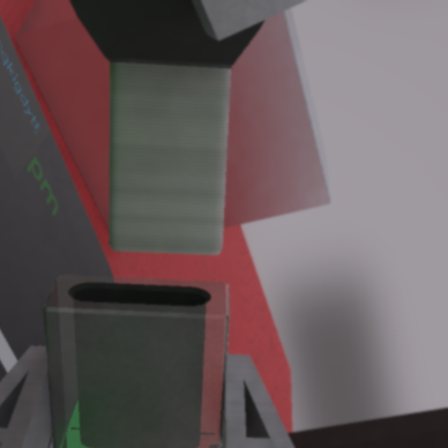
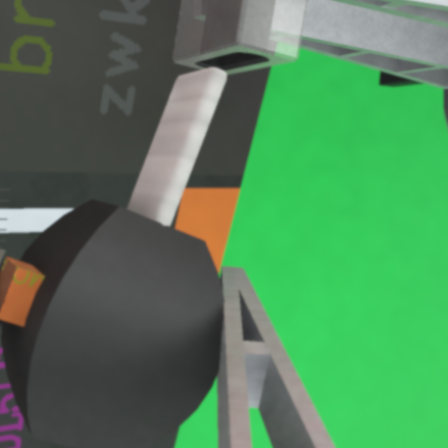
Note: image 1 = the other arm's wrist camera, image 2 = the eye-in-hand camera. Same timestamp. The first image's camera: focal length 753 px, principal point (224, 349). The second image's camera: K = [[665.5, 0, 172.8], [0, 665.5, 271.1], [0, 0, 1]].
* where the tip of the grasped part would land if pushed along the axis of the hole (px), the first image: (165, 276)
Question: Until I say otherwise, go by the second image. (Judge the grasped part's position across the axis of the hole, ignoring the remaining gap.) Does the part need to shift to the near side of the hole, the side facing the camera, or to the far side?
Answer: far
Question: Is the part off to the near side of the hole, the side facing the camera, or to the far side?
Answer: near
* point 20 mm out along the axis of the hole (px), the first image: (139, 129)
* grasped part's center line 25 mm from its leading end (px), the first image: (171, 41)
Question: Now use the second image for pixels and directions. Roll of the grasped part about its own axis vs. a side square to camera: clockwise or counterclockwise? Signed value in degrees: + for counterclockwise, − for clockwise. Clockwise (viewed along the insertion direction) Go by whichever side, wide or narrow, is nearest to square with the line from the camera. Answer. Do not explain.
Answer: -20
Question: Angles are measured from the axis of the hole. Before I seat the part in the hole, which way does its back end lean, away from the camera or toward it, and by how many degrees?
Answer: Toward the camera, by 6 degrees.
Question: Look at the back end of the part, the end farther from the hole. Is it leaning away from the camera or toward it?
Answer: Toward it
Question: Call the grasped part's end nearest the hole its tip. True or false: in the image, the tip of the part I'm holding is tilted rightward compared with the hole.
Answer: True
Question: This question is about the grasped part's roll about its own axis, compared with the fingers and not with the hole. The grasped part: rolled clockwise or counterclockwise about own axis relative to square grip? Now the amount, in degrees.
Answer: clockwise, 23°
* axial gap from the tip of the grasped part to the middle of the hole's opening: 0.35 cm
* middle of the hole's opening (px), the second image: (230, 62)
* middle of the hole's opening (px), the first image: (140, 293)
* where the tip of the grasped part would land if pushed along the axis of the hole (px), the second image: (205, 51)
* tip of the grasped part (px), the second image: (201, 75)
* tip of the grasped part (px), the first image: (165, 251)
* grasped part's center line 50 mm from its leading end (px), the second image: (78, 396)
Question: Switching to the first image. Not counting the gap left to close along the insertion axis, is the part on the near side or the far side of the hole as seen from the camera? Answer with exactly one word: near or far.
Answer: far
